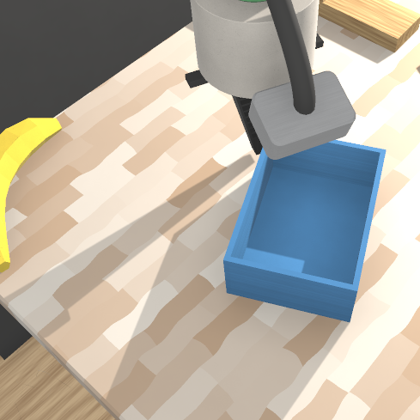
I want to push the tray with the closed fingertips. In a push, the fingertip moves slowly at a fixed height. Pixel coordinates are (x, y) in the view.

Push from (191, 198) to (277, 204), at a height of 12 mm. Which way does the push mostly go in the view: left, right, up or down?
right

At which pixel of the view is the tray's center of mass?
(307, 224)

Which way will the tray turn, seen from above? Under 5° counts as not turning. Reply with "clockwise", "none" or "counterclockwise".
clockwise
